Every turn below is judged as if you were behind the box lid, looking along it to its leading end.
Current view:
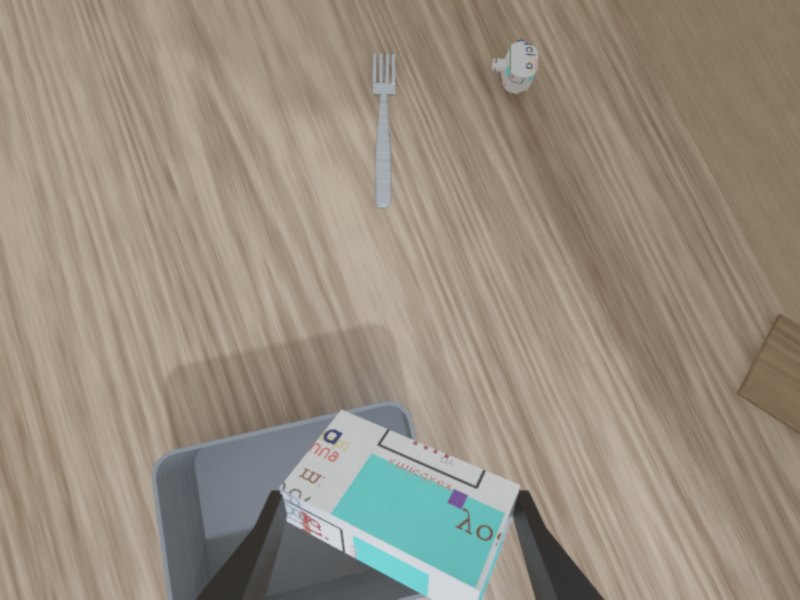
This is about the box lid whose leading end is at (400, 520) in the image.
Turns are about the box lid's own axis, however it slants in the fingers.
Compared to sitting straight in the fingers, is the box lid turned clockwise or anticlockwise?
clockwise

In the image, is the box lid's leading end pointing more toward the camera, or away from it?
away

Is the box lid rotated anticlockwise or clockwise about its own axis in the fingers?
clockwise
